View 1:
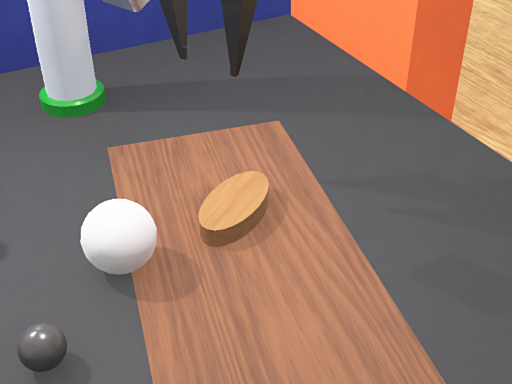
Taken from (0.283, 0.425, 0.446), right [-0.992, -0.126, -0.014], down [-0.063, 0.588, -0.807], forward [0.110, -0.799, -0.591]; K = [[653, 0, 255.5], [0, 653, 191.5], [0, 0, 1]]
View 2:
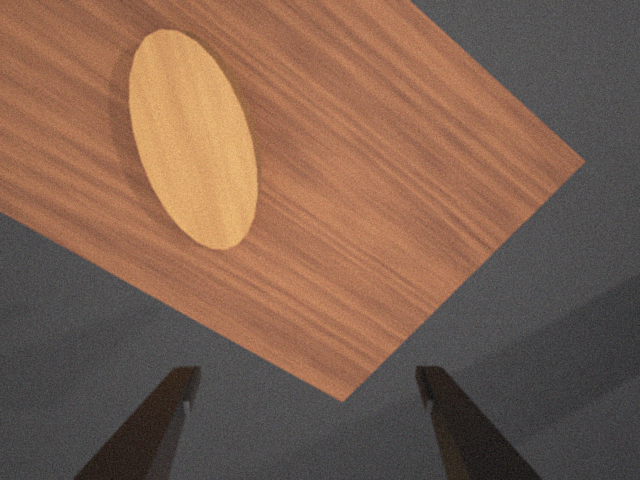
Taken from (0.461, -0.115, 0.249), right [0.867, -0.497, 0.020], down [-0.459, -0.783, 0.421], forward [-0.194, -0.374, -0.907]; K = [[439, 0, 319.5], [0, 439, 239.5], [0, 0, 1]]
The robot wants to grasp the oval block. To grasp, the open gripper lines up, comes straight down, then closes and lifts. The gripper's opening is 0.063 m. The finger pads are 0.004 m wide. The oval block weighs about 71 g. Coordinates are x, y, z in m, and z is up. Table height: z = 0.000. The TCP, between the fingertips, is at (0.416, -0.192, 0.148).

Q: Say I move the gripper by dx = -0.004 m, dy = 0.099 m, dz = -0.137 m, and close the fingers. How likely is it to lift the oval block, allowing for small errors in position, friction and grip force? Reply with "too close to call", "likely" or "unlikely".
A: too close to call

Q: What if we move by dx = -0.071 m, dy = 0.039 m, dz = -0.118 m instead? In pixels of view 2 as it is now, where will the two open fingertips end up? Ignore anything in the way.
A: (99, 222) and (217, 222)

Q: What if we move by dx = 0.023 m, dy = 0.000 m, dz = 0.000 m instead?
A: (267, 338) and (487, 338)

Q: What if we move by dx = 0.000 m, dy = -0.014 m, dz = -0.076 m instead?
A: (256, 276) and (391, 277)

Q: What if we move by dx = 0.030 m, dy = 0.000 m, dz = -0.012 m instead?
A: (290, 304) and (495, 304)

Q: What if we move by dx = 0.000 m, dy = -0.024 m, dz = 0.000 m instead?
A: (247, 422) and (446, 421)

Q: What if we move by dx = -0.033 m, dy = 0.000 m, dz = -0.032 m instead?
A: (149, 346) and (318, 346)
